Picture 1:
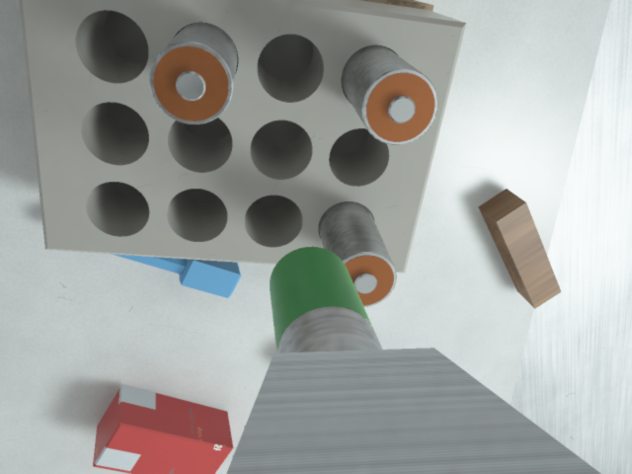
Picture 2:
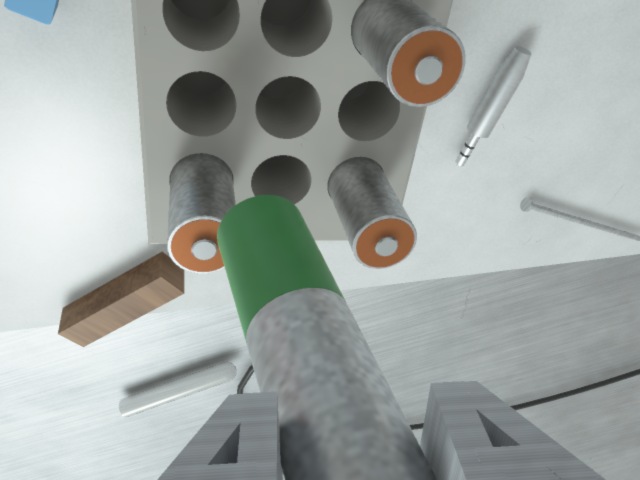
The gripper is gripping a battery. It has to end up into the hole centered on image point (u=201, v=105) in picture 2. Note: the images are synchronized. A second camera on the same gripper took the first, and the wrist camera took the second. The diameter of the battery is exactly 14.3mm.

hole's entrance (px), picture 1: (273,221)
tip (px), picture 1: (309,282)
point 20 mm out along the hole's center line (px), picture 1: (276,262)
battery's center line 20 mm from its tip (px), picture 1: (325,342)
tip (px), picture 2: (260,230)
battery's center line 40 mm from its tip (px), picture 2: (345,445)
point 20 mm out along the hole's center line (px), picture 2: (203,147)
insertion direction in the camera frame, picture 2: [-0.19, -0.58, 0.79]
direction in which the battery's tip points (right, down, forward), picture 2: [-0.31, -0.59, 0.75]
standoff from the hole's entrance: 41 mm
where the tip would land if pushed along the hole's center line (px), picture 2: (241,124)
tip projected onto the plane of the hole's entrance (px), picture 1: (294,191)
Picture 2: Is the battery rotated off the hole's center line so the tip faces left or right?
left
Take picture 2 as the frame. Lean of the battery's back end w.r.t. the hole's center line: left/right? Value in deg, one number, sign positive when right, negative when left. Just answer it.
7
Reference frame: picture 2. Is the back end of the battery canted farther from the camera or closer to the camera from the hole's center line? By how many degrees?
farther, 2°
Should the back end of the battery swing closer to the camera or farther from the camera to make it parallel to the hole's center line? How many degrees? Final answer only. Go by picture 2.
closer, 2°
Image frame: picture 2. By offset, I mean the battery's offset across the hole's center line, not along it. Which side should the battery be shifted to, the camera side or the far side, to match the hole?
The camera side, 5 mm.
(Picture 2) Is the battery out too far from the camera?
Yes
